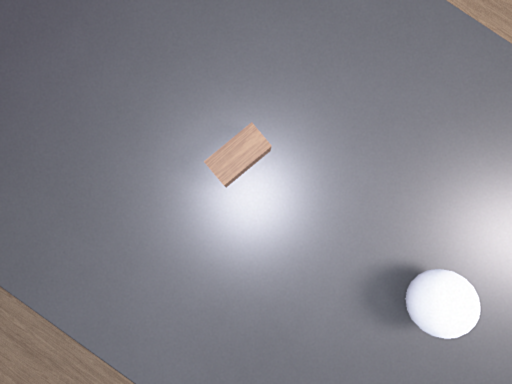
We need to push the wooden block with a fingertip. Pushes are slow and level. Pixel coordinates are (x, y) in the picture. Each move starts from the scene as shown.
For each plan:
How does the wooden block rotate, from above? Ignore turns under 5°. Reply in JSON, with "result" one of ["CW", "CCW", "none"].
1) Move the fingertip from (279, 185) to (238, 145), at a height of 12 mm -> {"result": "CCW"}
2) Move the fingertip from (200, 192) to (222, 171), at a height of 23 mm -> {"result": "none"}
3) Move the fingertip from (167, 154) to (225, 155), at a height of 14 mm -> {"result": "CCW"}
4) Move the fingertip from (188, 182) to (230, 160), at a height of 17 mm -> {"result": "none"}
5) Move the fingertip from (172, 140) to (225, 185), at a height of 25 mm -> {"result": "CCW"}
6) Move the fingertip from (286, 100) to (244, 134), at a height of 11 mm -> {"result": "CCW"}
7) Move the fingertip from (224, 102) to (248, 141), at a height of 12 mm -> {"result": "CW"}
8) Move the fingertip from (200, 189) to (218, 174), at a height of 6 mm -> {"result": "none"}
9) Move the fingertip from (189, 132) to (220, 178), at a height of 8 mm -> {"result": "CCW"}
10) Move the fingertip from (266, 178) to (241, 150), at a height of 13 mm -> {"result": "CCW"}
